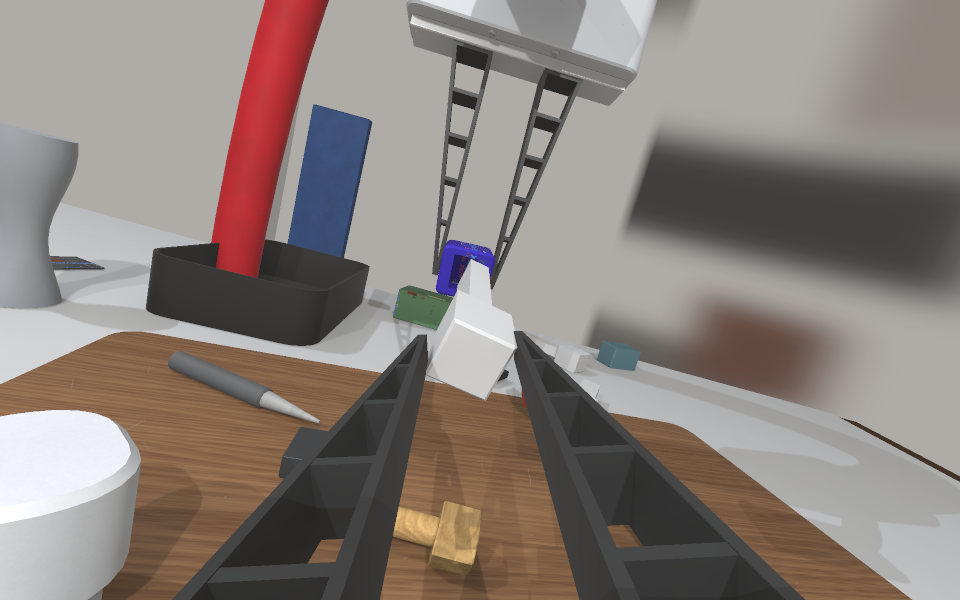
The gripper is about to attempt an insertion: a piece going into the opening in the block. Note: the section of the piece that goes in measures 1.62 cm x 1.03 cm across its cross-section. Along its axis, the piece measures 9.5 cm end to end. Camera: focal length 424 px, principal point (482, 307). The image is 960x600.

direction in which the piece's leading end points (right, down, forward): [-0.01, -0.36, 0.93]

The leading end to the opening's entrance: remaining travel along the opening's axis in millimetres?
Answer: Unclear when looking along the axis: about 0 to 14 mm. A look from the side would help.
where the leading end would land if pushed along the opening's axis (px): (472, 275)
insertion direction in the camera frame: [-0.04, -0.25, 0.97]

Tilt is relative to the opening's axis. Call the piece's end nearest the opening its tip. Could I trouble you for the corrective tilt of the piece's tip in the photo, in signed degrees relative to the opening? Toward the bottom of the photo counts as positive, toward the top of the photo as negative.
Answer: +7°

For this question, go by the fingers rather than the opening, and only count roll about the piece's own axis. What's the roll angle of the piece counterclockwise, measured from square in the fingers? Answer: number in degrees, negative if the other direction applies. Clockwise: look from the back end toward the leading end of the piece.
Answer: -28

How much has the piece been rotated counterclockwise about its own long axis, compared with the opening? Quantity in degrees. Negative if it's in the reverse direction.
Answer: -14
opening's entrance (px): (462, 273)
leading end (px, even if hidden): (473, 276)

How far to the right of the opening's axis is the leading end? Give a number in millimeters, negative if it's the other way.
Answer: 5.5

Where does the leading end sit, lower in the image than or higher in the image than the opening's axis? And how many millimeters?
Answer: 1.0 mm lower

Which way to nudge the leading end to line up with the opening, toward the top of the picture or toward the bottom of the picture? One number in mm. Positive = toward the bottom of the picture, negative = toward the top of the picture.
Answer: -1.0
